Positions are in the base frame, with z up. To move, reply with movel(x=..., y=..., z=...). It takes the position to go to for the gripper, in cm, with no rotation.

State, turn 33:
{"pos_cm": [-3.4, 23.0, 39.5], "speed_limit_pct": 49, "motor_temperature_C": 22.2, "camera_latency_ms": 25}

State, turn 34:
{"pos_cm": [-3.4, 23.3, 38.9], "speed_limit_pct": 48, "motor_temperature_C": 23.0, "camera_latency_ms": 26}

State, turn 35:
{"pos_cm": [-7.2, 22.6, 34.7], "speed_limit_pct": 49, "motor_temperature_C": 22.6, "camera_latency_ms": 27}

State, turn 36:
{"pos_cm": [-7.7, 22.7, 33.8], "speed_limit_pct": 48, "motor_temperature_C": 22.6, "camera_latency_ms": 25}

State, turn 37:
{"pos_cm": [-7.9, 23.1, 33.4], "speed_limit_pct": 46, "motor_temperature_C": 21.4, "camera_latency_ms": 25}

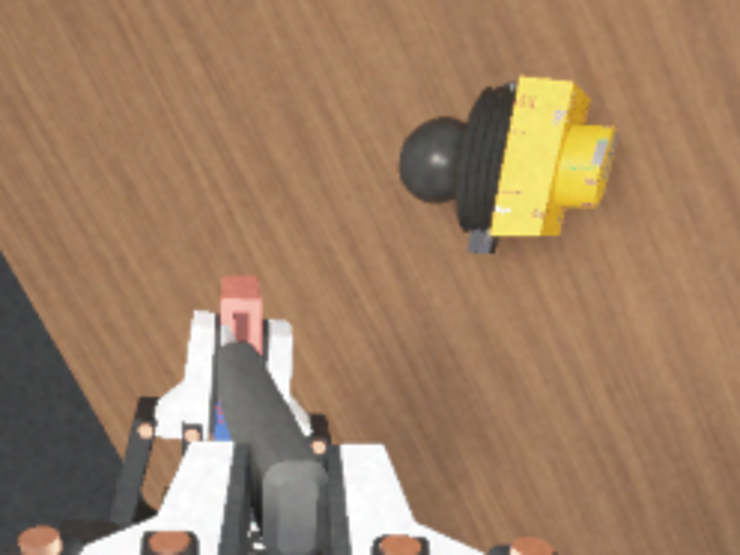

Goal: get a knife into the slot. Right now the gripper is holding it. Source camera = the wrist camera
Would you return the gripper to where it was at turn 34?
movel(x=-3.4, y=23.3, z=38.9)
